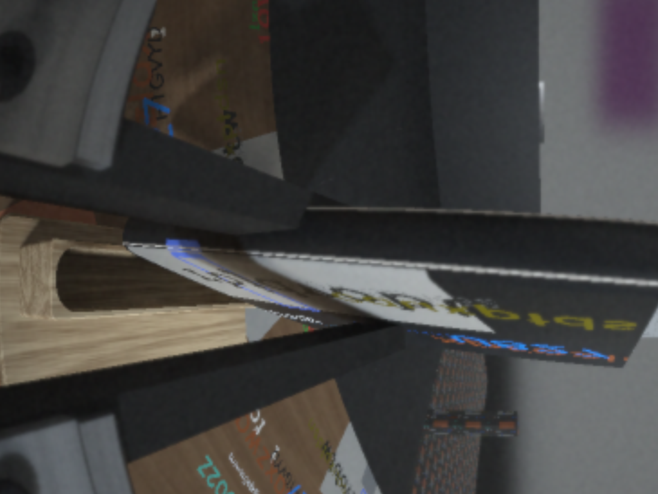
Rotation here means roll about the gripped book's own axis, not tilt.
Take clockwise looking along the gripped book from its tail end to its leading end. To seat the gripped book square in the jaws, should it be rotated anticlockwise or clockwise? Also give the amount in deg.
anticlockwise, 17°
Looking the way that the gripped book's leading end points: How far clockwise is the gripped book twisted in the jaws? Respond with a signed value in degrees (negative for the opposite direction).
17
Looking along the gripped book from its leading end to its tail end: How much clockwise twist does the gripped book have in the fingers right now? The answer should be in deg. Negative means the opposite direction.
-17
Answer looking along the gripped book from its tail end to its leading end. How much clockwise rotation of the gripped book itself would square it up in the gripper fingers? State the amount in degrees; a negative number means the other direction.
-17
